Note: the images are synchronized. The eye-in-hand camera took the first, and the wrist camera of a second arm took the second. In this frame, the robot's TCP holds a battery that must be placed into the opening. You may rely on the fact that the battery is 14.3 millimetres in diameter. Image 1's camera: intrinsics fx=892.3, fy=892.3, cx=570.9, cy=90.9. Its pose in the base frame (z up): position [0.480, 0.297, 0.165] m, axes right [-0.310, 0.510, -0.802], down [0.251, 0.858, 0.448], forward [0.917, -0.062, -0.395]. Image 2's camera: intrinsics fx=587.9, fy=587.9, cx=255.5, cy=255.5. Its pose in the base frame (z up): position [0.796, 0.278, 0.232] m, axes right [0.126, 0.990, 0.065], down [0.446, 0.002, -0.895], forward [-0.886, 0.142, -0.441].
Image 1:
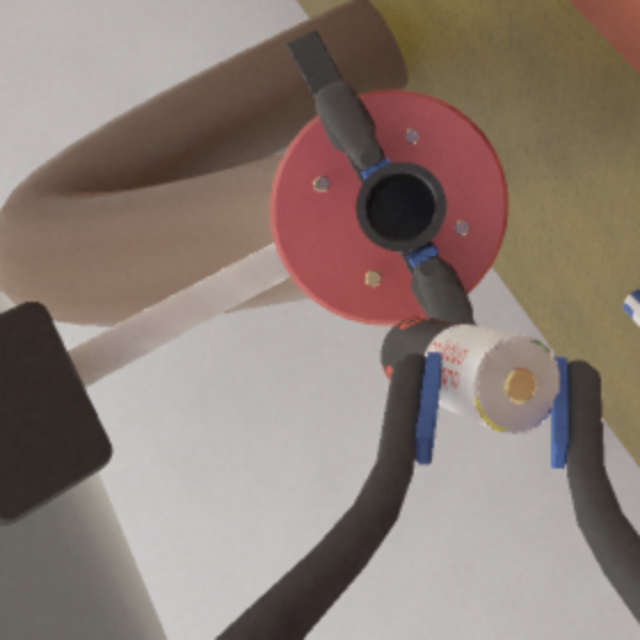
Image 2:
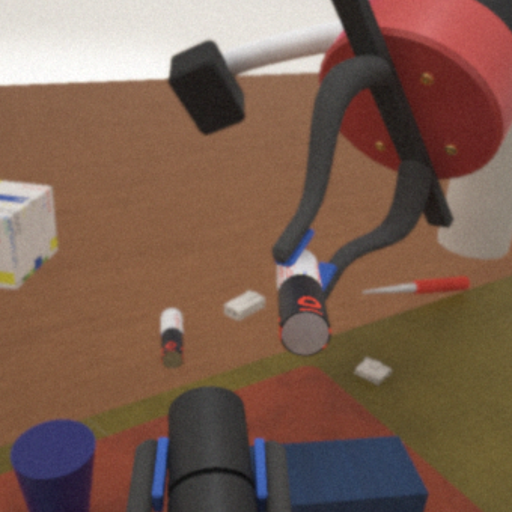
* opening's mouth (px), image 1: x=401, y=206
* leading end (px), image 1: x=415, y=352
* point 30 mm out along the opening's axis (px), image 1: x=400, y=198
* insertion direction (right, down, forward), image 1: [-0.18, 0.18, 0.97]
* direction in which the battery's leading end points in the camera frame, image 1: [-0.46, 0.16, 0.87]
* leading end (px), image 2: x=305, y=333
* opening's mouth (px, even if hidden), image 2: x=206, y=412
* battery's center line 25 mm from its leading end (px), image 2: x=300, y=296
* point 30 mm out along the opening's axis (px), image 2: x=202, y=332
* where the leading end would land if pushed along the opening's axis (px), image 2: x=316, y=377
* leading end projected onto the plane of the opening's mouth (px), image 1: x=414, y=345

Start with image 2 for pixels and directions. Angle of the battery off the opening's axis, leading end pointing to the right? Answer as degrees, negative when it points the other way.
-6

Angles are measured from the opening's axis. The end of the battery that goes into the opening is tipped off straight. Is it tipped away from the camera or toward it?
toward

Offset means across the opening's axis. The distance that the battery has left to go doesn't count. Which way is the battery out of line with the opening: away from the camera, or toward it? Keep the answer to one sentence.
It is out of line toward the camera.

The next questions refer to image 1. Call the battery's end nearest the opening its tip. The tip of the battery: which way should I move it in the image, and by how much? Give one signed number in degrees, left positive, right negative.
-17°
